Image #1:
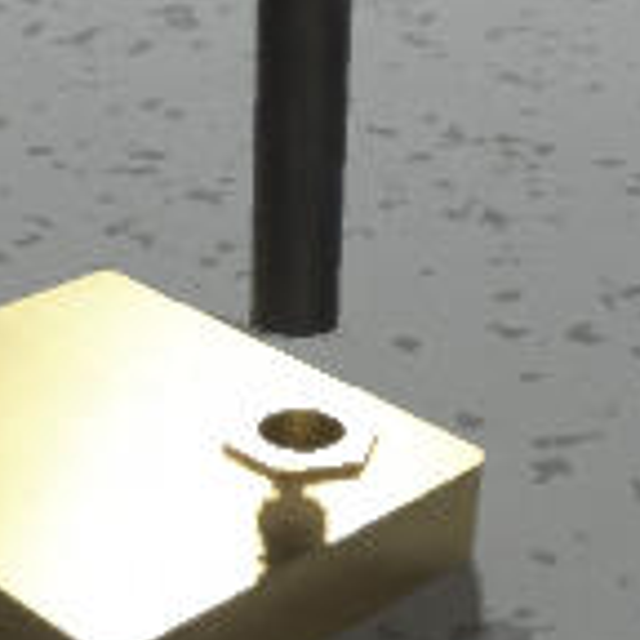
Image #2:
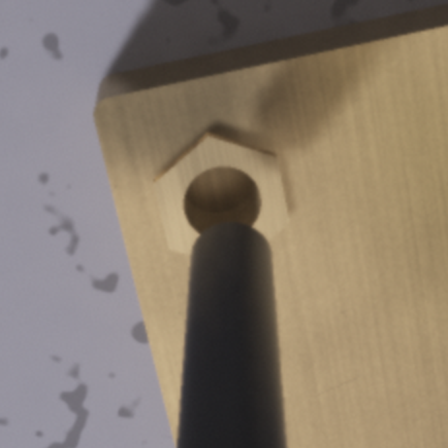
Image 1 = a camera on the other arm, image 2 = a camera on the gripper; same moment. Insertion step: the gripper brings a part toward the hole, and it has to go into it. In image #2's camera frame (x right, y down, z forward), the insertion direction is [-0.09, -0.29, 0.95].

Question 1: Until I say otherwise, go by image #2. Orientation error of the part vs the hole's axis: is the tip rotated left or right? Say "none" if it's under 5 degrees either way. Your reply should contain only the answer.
Right
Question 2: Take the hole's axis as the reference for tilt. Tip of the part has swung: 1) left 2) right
2
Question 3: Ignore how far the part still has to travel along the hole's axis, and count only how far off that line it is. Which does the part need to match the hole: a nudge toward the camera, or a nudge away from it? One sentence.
It needs a nudge toward the camera.
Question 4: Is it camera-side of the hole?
No.
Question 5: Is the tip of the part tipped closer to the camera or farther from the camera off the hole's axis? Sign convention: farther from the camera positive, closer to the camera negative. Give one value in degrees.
-6
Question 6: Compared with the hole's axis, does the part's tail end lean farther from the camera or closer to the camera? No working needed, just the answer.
Farther
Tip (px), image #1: (294, 323)
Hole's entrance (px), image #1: (301, 429)
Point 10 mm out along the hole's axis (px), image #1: (304, 363)
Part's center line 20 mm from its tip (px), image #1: (299, 171)
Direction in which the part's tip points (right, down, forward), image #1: [-0.04, 0.90, 0.44]
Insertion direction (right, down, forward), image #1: [-0.04, 0.82, 0.57]
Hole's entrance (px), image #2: (222, 203)
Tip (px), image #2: (231, 258)
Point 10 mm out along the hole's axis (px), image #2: (228, 228)
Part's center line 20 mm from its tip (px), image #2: (231, 345)
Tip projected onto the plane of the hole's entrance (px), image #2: (222, 218)
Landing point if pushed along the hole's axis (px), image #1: (290, 421)
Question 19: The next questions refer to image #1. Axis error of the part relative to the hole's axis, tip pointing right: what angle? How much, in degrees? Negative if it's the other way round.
0
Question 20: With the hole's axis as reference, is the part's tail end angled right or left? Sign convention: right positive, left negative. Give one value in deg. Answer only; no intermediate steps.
0
